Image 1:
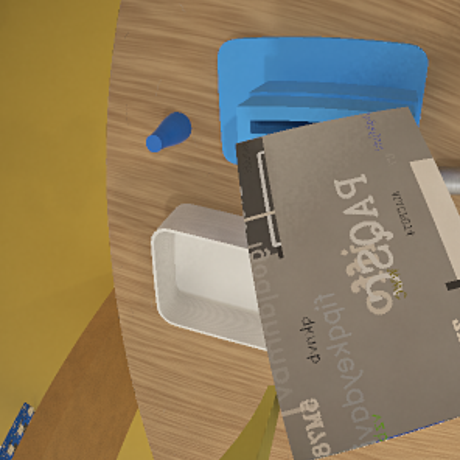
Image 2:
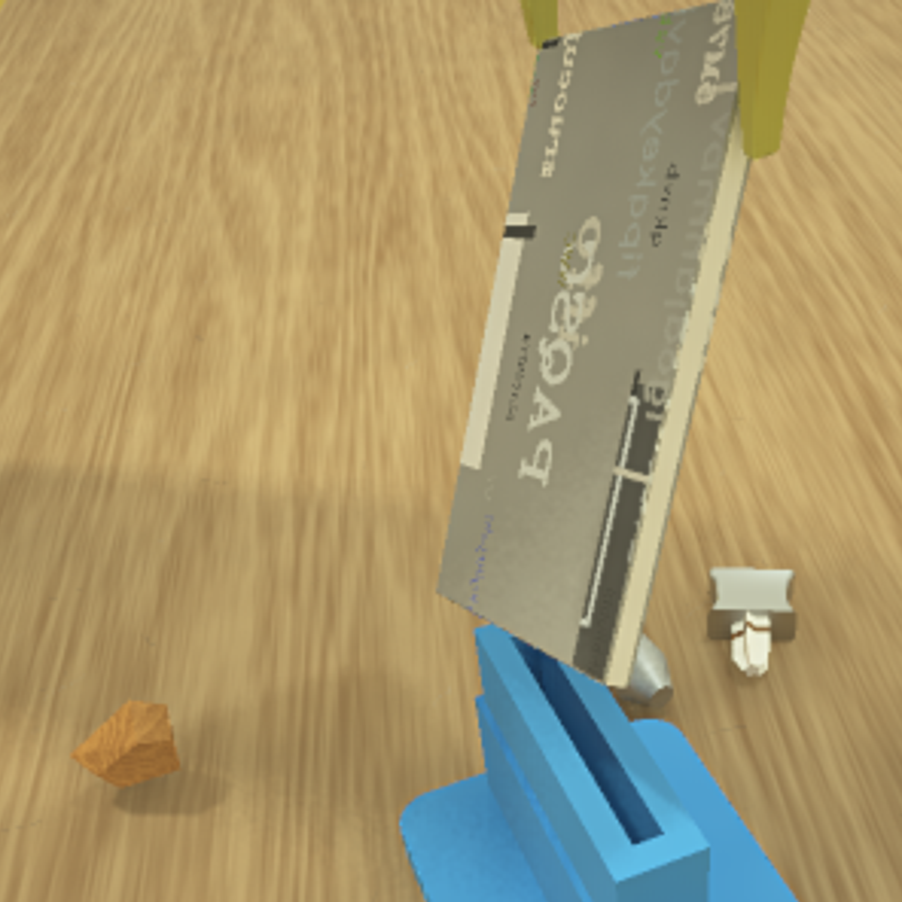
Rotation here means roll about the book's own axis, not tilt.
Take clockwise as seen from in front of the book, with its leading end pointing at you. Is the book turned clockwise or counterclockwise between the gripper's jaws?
counterclockwise
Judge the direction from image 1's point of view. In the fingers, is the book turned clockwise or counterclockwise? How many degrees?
5 degrees clockwise
